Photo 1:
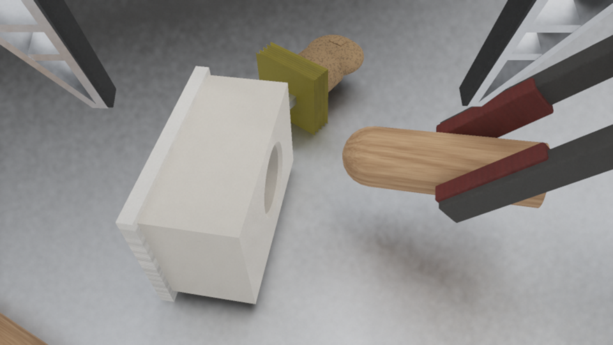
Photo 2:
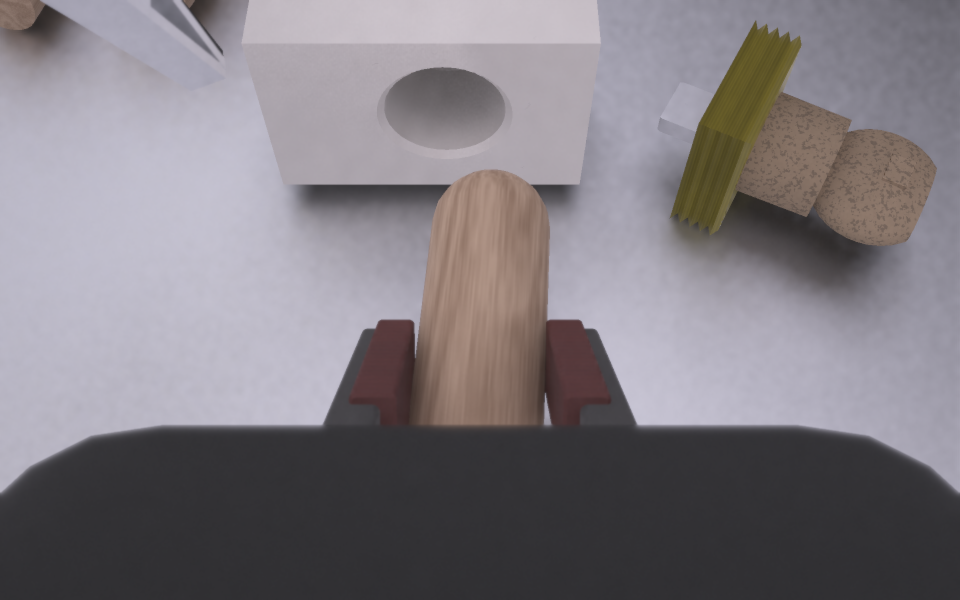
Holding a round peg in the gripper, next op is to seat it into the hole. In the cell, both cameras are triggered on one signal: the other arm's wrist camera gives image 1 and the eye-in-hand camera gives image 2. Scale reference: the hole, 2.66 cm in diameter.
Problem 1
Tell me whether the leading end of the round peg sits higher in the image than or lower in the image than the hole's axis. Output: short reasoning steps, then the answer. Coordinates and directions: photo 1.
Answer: Leading end at (343, 153), hole at (274, 179)
Gap along the axis ≈ 25.0 mm
Pushed straight in, it lands at (278, 145)
Its miss has a component of 34.4 px up in the image
Scale that way ≈ 2.62 px/mm
Offset = 34.4 / 2.62 = 13.1 mm
=> Higher
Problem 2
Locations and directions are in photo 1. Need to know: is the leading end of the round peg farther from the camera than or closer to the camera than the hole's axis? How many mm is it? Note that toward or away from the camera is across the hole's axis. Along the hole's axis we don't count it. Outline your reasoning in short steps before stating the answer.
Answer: Photo 1: leading end at (343, 153), hole at (274, 179)
Photo 2: leading end at (494, 185), hole at (444, 116)
Let g be the gap along the axis, d the offset away from photo 1's camera, and s the offset downward in photo 1
s ≈ -13.1 mm
In photo 1 it looks 24.5 mm out along the axis: 0.98 g + 0.2 d + 0.01 s = 24.5
In photo 2 it looks 10.1 mm across the axis (right is positive): 0.68 d - 0.74 s = 10.1
Solving: g = 25.0 mm, d = 0.6 mm
=> Farther, 0.6 mm
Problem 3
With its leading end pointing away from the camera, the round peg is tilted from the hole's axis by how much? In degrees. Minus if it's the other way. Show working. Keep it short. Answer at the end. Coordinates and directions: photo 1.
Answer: If it were straight, the round peg would be seen about 86° from end-on
It's seen about 80° from end-on
Its tail end leans 86 - 80 = 6° closer to the camera, so its leading end points farther from the camera
=> 6
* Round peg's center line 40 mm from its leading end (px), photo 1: (453, 165)
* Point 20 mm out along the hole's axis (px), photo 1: (325, 186)
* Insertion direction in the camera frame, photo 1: [-0.98, -0.12, 0.13]
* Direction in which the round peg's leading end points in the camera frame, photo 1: [-0.96, -0.12, 0.24]
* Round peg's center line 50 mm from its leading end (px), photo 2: (476, 410)
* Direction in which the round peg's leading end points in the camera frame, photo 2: [0.07, -0.82, 0.57]
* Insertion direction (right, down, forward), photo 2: [0.00, -0.86, 0.50]
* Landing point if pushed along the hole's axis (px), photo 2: (493, 90)
